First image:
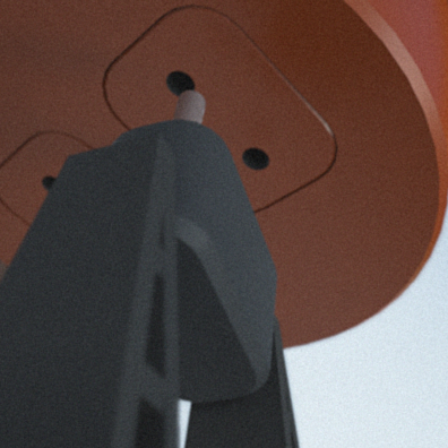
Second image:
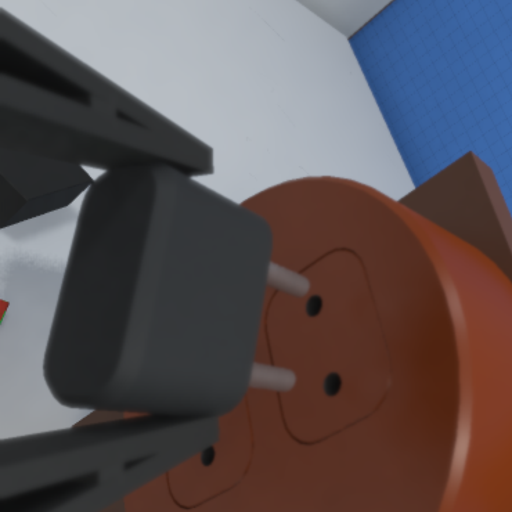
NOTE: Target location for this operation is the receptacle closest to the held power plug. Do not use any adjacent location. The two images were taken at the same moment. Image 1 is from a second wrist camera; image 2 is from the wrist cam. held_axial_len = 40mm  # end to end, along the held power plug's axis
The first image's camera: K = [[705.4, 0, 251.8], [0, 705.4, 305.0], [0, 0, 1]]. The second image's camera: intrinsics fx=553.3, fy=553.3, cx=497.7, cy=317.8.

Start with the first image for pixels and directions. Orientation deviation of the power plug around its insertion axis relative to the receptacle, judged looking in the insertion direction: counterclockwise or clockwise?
clockwise
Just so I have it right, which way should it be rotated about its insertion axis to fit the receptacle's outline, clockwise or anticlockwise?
Anticlockwise
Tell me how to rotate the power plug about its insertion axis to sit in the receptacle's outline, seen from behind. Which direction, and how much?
Counterclockwise, 25 degrees
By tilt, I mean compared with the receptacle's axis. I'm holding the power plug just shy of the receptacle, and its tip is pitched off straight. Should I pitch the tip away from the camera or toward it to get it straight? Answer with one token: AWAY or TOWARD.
TOWARD
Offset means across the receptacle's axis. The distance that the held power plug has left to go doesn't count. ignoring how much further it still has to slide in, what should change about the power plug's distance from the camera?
make it farther
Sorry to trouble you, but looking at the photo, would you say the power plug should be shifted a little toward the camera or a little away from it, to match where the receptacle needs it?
away
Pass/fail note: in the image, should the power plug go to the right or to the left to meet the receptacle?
To the left
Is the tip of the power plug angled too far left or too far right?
Too far left
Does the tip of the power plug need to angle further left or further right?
Further right
